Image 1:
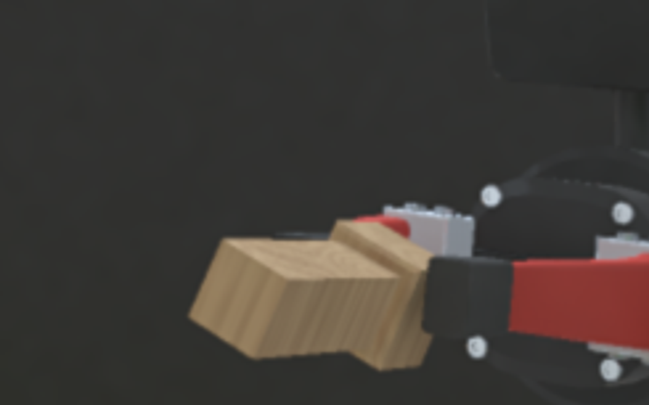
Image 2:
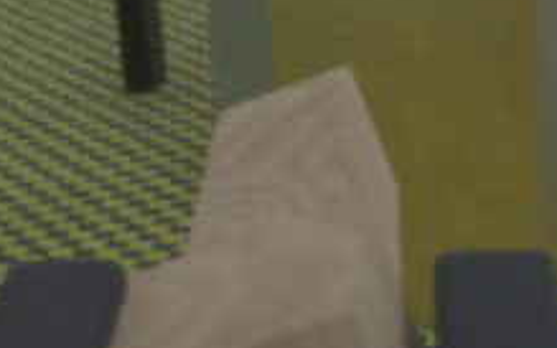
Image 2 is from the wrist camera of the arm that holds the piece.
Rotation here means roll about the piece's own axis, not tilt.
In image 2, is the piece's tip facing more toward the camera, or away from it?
Away
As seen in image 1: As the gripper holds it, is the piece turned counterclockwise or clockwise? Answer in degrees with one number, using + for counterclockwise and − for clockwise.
-20
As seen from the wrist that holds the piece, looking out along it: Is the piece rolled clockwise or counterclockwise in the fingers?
Counterclockwise
